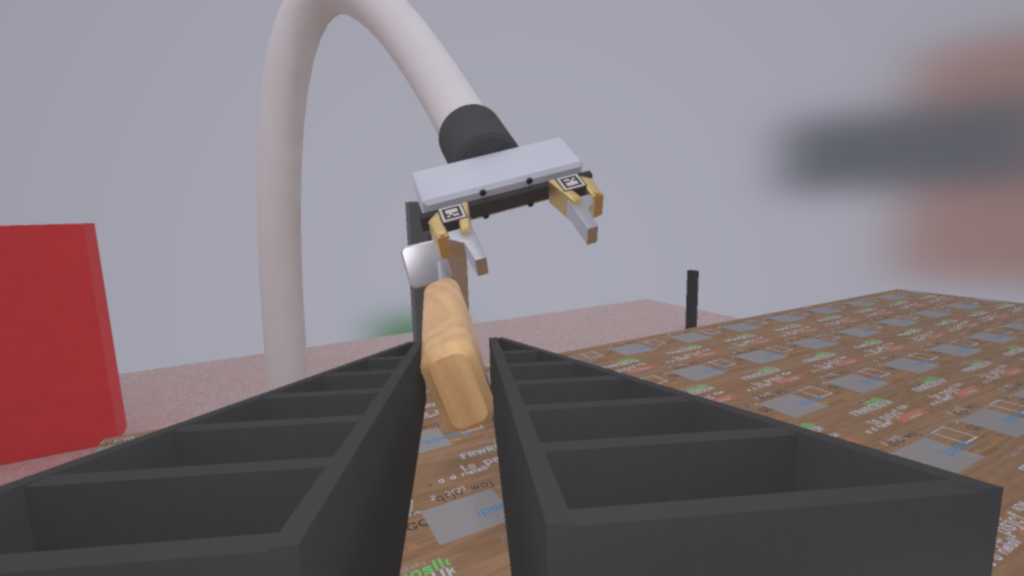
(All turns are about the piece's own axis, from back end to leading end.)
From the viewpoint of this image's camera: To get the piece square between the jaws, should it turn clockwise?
yes
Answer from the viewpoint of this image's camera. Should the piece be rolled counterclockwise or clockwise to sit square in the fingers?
clockwise
